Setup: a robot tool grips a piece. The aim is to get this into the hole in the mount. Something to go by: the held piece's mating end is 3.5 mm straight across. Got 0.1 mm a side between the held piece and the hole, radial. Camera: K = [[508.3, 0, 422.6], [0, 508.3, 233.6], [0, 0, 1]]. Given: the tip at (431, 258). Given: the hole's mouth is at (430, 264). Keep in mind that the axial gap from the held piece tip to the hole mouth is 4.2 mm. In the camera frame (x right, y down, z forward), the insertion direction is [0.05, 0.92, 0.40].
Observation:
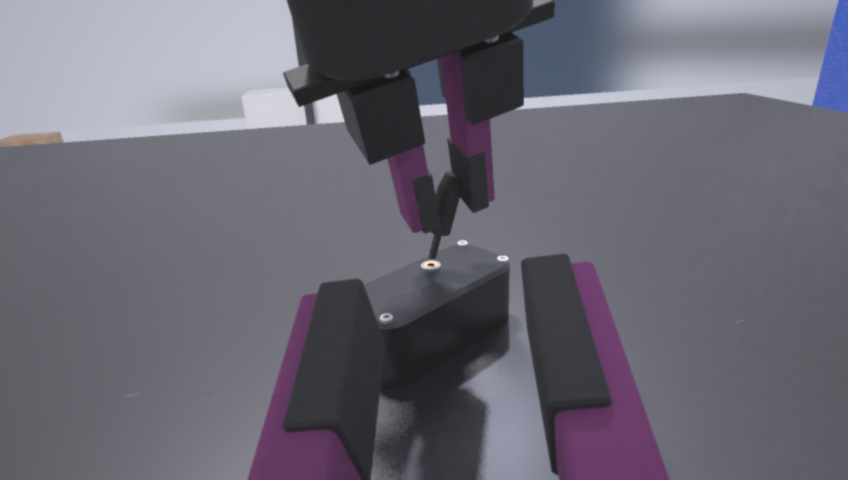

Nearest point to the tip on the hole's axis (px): (430, 256)

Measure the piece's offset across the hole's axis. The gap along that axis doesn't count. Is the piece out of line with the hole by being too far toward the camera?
Yes

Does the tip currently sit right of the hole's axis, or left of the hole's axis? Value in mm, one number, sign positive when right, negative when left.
0.6

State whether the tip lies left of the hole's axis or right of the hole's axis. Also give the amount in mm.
0.6 mm right
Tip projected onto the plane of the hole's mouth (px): (432, 267)

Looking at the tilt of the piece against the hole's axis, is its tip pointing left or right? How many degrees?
15° left

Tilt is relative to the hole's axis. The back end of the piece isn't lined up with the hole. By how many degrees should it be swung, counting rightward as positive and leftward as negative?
-15°
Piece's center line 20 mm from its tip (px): (442, 218)
